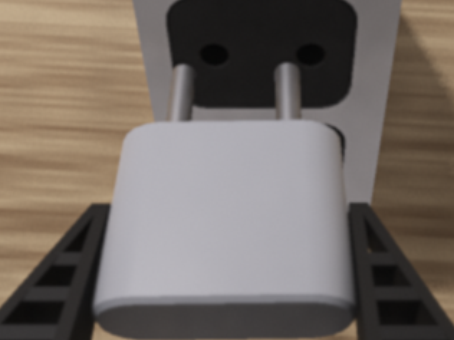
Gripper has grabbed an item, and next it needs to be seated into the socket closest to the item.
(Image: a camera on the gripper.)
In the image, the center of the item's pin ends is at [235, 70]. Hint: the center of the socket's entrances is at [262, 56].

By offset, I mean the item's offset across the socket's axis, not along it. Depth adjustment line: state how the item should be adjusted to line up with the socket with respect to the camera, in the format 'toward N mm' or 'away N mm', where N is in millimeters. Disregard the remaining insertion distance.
away 3 mm
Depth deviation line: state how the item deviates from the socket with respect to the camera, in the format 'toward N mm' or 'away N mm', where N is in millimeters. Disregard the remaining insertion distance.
toward 3 mm
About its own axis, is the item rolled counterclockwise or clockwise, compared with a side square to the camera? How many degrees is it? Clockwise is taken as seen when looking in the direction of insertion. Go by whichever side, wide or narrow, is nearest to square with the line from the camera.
5.0° counterclockwise
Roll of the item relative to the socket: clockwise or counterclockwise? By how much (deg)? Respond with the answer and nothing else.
0.5° counterclockwise
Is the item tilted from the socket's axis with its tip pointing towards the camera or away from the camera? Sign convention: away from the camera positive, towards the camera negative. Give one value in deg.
-6.8
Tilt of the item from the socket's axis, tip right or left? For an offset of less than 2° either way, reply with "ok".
ok
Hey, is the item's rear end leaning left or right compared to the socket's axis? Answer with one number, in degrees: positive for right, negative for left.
1.4
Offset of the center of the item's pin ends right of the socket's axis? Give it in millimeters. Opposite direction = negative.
-5
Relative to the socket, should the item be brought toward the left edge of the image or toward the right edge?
It should be brought toward the right edge.
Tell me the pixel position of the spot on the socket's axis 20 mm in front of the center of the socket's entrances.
[260, 129]
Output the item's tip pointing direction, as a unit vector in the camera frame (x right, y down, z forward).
[-0.01, -0.73, 0.68]
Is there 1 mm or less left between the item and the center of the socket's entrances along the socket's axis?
no
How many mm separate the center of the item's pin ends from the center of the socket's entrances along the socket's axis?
8 mm
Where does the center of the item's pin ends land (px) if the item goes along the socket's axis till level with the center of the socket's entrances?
[237, 44]
